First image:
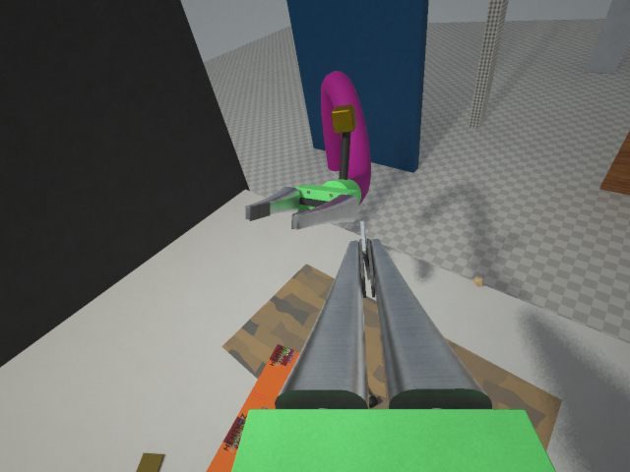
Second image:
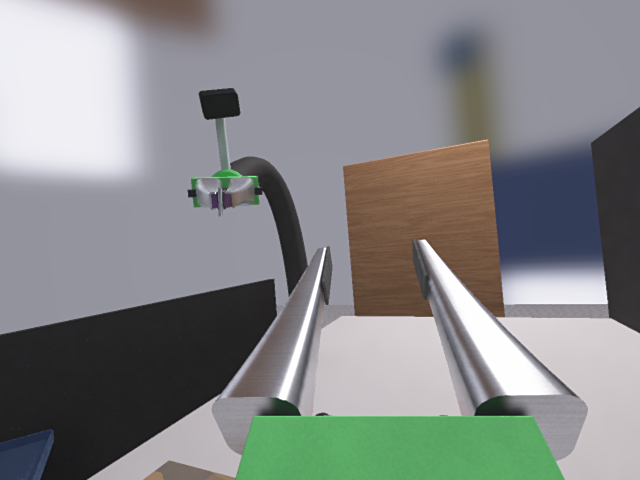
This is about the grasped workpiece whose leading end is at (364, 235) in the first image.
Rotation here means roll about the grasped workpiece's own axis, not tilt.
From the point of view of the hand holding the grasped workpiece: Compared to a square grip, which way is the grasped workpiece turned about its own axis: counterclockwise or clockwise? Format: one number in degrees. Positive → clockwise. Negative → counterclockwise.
-4
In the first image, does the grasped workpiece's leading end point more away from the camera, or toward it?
Away
